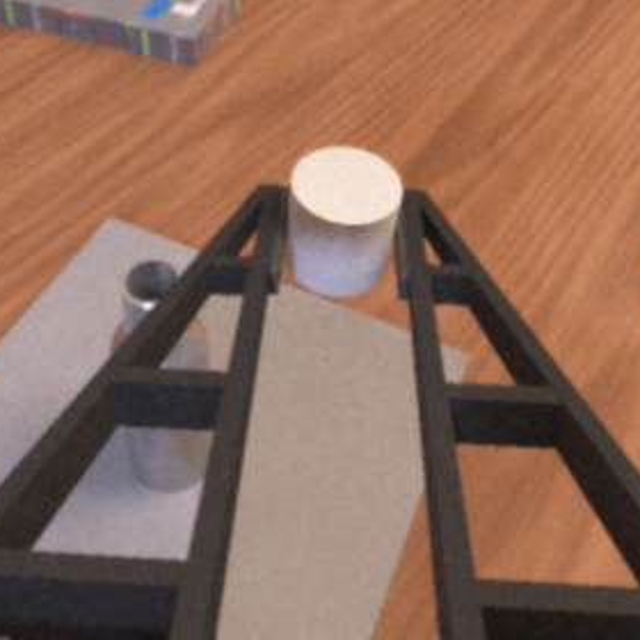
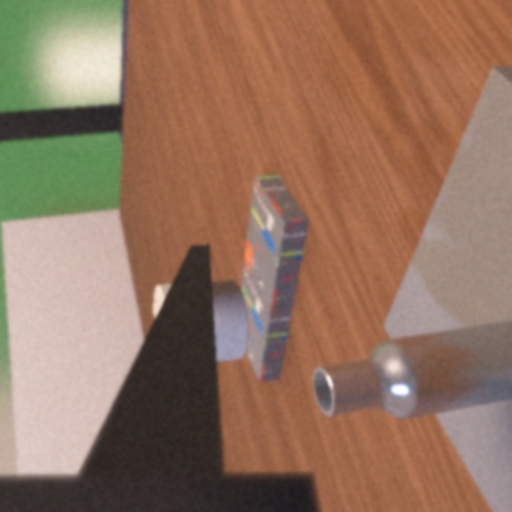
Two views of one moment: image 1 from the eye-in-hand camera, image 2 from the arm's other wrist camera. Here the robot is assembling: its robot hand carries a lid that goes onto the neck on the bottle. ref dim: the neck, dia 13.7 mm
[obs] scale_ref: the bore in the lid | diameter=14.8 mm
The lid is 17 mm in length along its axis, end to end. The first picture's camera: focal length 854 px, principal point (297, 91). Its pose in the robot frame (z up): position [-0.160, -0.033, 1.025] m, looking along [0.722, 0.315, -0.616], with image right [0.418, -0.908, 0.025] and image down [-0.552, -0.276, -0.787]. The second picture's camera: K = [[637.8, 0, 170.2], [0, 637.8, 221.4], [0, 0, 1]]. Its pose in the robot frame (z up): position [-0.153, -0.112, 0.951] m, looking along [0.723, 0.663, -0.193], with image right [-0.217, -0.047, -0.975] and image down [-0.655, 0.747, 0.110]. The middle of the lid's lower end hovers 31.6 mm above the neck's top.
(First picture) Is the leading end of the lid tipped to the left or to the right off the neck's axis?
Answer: left
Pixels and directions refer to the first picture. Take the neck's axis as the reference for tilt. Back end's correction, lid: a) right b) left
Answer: b
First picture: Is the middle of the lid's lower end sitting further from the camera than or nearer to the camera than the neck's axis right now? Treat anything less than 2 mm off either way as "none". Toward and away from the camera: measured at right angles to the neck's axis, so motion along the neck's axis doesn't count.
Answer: nearer
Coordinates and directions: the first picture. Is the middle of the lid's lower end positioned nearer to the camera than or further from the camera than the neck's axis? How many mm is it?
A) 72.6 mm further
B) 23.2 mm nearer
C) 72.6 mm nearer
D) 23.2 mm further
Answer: B
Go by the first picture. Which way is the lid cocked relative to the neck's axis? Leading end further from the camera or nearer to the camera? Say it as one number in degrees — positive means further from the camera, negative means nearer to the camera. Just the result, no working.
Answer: -1
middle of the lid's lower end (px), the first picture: (335, 257)
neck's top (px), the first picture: (151, 280)
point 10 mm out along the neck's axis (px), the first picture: (147, 248)
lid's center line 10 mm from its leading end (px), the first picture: (341, 216)
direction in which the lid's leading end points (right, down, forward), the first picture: [-0.08, 0.80, 0.60]
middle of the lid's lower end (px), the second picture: (236, 319)
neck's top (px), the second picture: (322, 391)
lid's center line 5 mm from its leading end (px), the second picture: (215, 320)
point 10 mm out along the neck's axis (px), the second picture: (289, 397)
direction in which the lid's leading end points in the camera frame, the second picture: [0.98, -0.05, 0.19]
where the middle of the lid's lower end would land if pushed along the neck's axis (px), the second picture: (363, 300)
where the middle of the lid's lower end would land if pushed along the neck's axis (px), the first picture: (326, 364)
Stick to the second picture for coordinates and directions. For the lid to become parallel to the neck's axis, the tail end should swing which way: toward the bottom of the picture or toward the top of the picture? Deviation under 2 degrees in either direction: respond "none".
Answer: down
